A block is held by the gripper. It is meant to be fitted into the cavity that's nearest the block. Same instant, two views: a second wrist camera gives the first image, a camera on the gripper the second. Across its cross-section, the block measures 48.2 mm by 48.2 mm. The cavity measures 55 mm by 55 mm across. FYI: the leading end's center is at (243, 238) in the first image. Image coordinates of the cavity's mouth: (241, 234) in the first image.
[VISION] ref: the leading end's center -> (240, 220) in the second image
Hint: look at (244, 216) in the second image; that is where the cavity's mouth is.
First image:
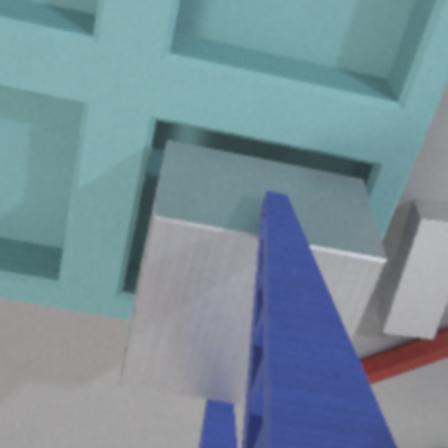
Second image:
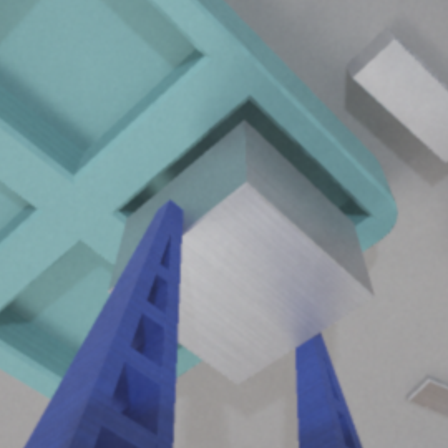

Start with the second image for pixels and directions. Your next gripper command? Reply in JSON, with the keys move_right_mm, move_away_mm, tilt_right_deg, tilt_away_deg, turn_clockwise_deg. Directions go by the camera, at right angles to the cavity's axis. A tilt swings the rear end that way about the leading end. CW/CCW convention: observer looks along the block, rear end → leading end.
{"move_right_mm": 1.2, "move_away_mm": 1.5, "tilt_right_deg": 0, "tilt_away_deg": 0, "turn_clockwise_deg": 0}
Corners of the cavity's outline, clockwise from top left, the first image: (155, 122), (375, 167), (313, 329), (121, 295)
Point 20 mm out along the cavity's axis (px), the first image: (241, 285)
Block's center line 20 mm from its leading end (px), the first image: (244, 290)
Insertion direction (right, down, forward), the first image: [0.00, -0.49, 0.87]
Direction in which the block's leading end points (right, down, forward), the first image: [0.00, -0.49, 0.87]
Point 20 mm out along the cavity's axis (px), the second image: (245, 259)
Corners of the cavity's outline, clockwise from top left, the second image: (117, 213), (249, 101), (370, 219), (240, 309)
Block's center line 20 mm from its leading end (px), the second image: (241, 264)
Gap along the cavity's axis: 3.9 mm
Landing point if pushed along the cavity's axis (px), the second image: (240, 212)
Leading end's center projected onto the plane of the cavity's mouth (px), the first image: (243, 229)

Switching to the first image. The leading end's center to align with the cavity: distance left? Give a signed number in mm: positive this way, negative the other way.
0.5

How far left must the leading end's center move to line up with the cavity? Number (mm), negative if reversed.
0.5

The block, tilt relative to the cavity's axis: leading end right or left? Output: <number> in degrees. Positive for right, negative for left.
0

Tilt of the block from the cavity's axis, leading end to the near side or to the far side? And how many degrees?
0°
